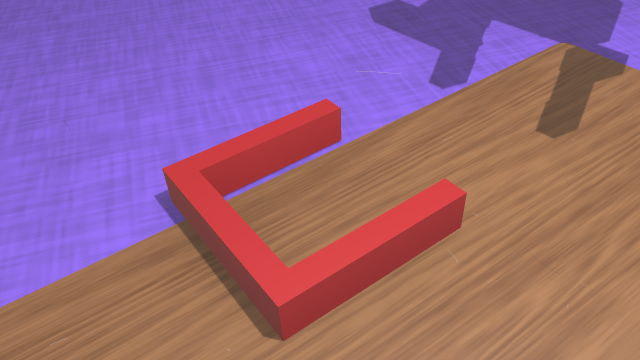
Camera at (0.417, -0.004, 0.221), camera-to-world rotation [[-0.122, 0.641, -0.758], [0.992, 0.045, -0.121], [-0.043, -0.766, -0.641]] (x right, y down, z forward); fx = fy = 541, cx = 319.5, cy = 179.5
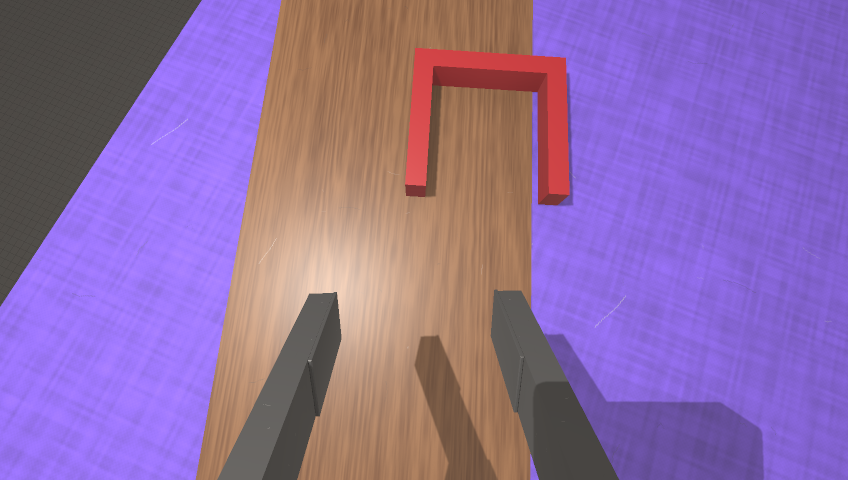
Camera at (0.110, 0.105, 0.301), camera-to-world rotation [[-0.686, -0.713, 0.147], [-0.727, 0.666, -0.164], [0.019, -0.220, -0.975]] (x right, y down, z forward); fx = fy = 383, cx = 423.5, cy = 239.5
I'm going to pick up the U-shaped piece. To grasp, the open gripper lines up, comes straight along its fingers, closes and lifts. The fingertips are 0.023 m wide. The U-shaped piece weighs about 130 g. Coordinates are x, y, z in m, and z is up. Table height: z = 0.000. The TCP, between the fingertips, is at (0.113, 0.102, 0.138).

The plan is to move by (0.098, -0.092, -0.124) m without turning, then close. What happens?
It's held firmly, and lifts cleanly.

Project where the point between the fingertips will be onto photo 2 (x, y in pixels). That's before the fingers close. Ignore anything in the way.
(416, 150)

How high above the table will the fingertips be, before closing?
0.014 m
